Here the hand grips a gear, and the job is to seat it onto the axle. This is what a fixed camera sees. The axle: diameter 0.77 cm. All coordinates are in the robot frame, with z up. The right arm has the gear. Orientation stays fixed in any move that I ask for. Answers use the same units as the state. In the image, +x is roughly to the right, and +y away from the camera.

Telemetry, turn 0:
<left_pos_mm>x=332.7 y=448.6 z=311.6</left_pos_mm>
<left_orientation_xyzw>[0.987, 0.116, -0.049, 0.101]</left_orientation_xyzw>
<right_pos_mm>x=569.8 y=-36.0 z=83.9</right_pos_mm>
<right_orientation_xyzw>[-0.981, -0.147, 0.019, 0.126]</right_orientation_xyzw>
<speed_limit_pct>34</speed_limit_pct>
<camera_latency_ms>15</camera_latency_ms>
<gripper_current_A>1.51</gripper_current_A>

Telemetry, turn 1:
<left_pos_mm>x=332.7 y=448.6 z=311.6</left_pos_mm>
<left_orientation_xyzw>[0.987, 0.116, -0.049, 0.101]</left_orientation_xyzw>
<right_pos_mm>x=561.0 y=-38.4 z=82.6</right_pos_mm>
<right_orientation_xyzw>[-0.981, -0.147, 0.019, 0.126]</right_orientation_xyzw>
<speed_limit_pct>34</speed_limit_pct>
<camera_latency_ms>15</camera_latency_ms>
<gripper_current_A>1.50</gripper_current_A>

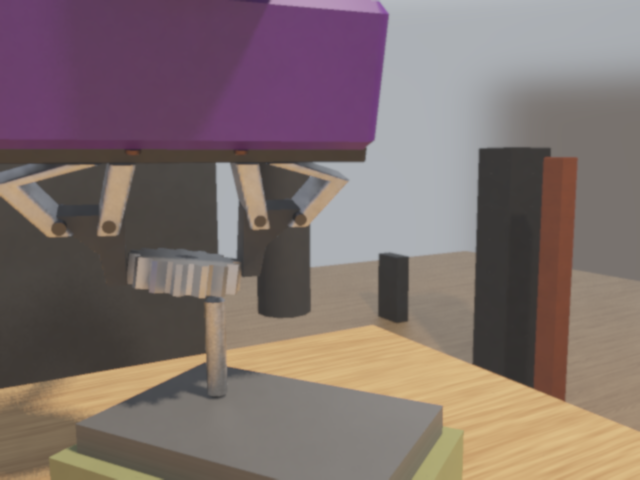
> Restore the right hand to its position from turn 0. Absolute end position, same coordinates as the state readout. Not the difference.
x=569.8 y=-36.0 z=83.9

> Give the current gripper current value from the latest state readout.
1.50 A

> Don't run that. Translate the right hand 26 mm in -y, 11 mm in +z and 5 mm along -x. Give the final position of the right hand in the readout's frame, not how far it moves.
x=556.0 y=-64.4 z=93.6
